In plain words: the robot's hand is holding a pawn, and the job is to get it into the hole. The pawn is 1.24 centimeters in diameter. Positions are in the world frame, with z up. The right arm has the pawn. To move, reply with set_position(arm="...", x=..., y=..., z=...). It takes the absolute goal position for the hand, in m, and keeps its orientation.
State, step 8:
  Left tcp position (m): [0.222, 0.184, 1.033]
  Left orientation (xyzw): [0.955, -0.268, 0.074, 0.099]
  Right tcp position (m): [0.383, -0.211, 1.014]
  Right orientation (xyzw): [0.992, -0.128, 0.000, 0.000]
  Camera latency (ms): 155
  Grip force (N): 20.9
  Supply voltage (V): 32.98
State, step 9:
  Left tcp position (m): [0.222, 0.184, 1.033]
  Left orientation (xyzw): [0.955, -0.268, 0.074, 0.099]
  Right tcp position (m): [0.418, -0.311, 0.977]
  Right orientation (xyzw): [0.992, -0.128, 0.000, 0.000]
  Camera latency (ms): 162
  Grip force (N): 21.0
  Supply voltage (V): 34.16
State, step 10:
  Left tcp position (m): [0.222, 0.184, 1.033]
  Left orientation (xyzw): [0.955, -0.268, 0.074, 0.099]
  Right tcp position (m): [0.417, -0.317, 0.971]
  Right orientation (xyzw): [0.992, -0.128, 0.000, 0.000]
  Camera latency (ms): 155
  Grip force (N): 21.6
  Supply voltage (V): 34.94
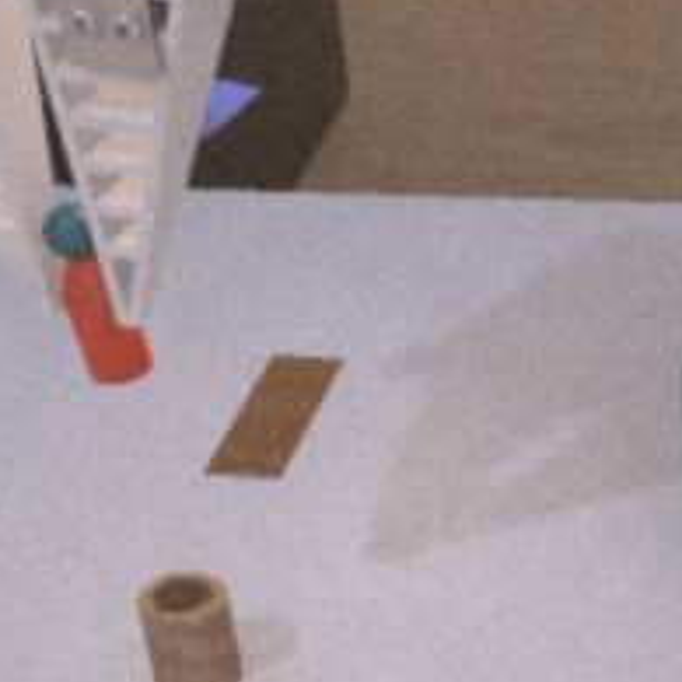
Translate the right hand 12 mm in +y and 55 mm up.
set_position(arm="right", x=0.417, y=-0.305, z=1.026)
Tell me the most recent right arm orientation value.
[0.992, -0.128, 0.000, 0.000]
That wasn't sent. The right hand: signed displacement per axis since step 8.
[0.034, -0.106, -0.043]
